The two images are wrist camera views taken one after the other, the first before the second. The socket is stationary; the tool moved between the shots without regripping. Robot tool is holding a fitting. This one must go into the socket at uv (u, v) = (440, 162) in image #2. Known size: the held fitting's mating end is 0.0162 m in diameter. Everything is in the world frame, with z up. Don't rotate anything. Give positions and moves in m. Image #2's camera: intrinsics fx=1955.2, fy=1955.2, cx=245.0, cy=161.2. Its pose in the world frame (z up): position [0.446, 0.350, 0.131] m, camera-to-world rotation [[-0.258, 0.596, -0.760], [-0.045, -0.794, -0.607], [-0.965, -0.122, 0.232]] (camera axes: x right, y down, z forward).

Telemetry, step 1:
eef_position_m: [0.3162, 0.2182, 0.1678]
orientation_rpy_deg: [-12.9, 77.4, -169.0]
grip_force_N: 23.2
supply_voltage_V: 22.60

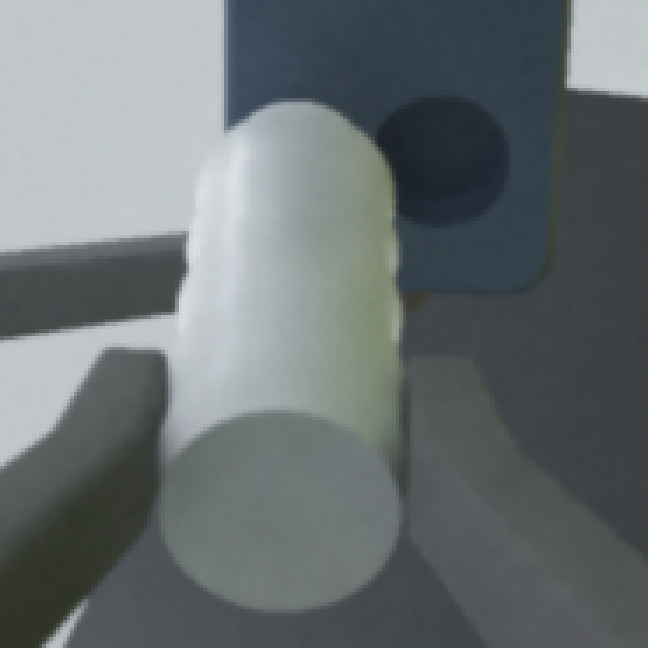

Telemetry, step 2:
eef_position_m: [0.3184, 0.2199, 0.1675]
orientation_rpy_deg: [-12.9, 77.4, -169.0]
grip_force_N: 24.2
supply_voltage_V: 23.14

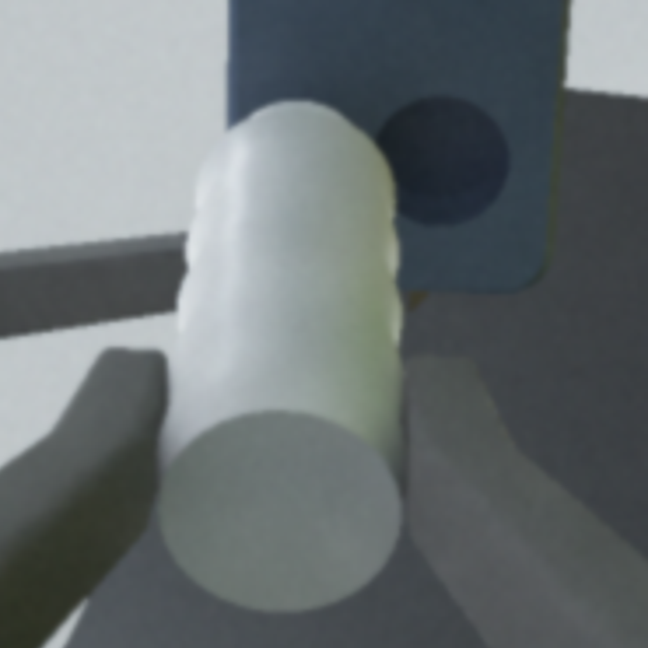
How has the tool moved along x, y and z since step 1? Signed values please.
[0.0022, 0.0017, -0.0003]
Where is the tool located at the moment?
[0.3184, 0.2199, 0.1675]
